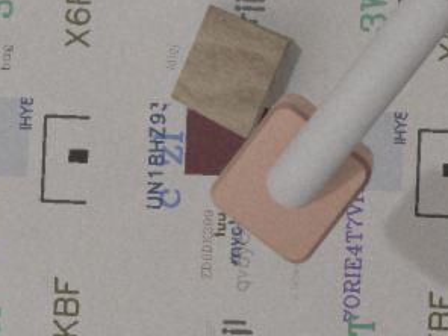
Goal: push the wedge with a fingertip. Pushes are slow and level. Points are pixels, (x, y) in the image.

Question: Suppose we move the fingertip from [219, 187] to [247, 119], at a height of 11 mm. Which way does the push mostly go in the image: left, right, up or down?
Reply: up

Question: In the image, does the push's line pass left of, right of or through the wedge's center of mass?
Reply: Right of it

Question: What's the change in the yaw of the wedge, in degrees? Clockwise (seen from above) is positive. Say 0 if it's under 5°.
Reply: -15
